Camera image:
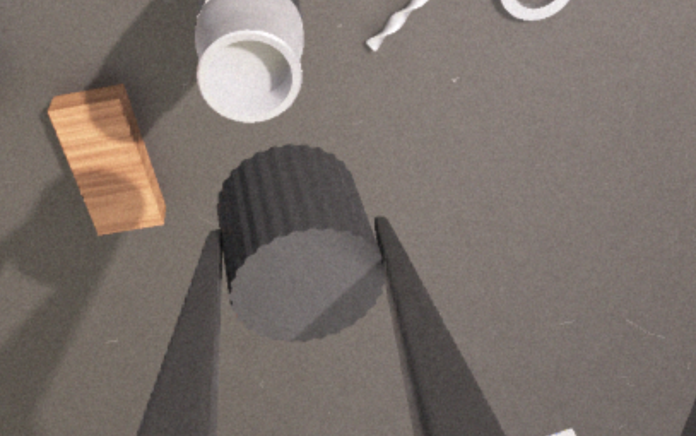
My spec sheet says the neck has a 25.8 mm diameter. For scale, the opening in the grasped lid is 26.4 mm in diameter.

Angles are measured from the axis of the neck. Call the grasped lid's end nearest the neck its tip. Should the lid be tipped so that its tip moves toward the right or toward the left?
Its tip should move toward the right.

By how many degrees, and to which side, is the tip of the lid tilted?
7° to the left

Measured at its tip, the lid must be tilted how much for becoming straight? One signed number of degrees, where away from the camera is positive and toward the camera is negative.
+3°

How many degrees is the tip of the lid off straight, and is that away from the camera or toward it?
3°, toward the camera

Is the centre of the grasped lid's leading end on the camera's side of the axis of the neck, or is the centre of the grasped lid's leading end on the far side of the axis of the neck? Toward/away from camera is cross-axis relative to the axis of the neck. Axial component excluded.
far side

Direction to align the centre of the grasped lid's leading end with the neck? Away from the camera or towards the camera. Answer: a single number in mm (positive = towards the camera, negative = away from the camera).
10.0
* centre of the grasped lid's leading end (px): (286, 201)
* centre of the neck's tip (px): (249, 79)
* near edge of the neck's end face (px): (247, 33)
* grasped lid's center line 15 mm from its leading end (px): (298, 248)
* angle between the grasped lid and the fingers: 8°
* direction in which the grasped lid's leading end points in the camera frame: [-0.18, -0.58, 0.79]
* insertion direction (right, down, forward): [-0.05, -0.55, 0.83]
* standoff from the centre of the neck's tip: 36.6 mm
